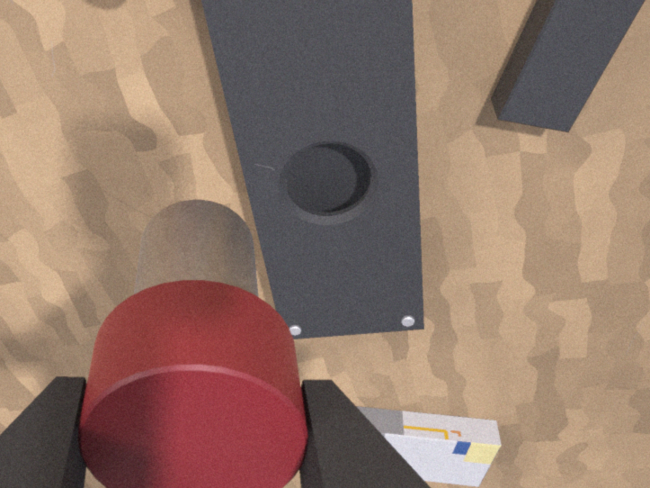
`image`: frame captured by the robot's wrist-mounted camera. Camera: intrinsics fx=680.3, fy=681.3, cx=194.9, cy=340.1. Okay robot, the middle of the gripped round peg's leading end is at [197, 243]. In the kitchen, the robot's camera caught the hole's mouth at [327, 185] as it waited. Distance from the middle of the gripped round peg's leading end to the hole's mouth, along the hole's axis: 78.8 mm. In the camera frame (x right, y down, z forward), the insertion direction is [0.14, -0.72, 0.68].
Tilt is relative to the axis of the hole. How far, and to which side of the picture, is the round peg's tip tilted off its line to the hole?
7.3° to the left
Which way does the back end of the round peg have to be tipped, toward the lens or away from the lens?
Away from the lens
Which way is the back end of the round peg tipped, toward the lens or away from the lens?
Toward the lens
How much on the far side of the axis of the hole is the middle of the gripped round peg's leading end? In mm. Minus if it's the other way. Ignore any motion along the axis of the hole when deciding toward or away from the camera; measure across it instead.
-36
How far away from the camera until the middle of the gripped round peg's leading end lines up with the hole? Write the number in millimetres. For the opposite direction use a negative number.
36
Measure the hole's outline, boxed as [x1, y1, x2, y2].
[285, 147, 371, 219]
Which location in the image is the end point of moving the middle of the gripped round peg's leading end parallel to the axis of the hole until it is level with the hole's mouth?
[237, 62]
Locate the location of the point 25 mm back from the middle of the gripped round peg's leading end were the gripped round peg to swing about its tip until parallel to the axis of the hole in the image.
[176, 336]
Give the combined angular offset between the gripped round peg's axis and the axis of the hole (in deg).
9.0°
